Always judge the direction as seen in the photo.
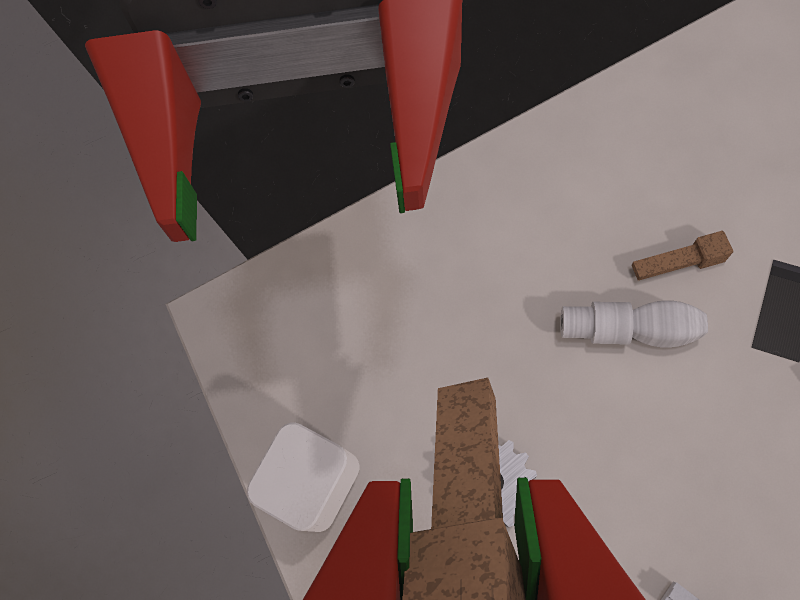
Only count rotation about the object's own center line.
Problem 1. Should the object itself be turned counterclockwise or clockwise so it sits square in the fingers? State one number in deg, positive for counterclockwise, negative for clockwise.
-16.7
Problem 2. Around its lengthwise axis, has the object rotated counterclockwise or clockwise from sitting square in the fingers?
Counterclockwise
